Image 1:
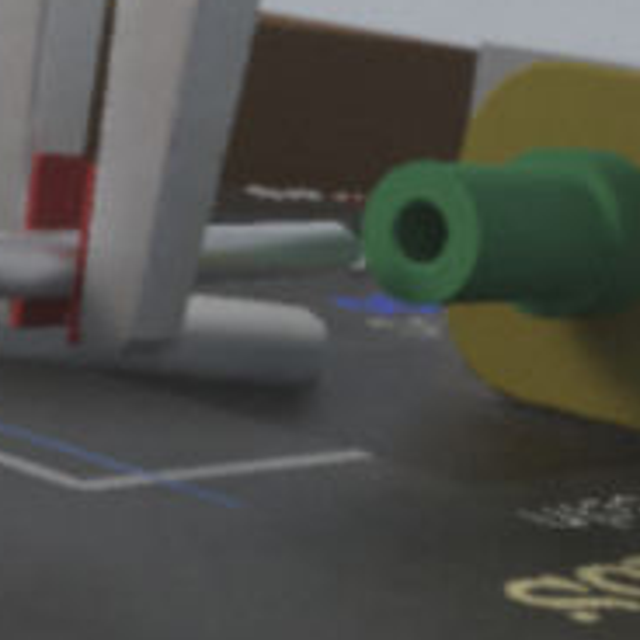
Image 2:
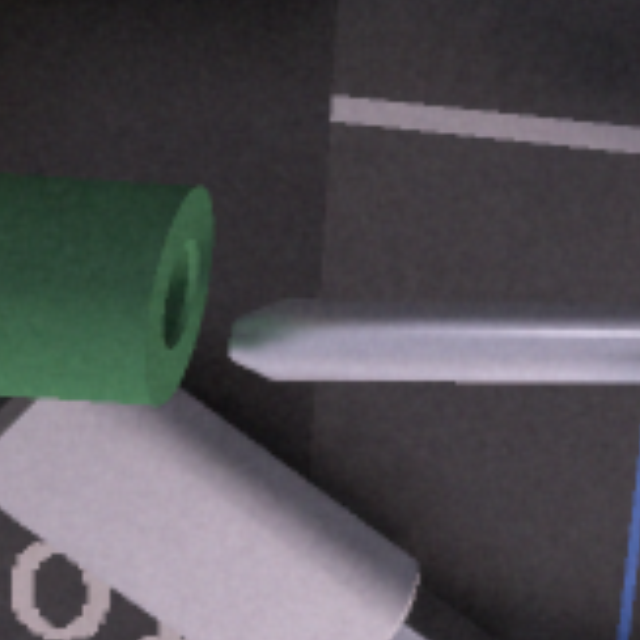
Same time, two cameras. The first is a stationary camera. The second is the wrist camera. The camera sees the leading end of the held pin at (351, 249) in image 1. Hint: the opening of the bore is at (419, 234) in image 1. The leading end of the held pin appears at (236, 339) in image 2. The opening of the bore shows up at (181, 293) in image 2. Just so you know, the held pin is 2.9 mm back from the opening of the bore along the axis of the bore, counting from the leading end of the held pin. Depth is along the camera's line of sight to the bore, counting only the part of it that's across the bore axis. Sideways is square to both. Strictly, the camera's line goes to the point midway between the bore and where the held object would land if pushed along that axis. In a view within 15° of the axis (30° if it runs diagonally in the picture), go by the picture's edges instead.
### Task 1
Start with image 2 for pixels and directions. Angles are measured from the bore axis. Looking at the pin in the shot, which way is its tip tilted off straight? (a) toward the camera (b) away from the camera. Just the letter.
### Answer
b

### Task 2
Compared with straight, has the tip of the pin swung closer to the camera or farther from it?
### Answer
farther

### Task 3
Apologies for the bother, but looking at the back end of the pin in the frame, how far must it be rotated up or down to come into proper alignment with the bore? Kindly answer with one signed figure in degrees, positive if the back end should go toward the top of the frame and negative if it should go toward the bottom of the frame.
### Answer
-3.0°

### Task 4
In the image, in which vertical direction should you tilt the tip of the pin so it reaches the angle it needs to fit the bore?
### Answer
Up

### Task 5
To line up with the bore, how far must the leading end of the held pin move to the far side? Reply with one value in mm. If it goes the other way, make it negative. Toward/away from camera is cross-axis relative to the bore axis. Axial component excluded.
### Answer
-5.5

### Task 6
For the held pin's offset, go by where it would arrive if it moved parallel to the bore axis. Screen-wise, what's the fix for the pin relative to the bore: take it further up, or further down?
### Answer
Take it further up on the screen.

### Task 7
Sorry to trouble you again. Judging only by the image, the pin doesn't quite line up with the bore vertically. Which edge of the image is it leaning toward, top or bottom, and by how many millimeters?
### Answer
Bottom, 2.6 mm
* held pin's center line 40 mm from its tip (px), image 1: (74, 262)
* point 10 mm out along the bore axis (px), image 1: (355, 234)
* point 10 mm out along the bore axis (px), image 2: (328, 303)
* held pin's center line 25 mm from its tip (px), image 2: (592, 341)
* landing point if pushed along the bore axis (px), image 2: (194, 336)
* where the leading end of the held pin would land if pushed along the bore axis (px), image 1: (369, 249)
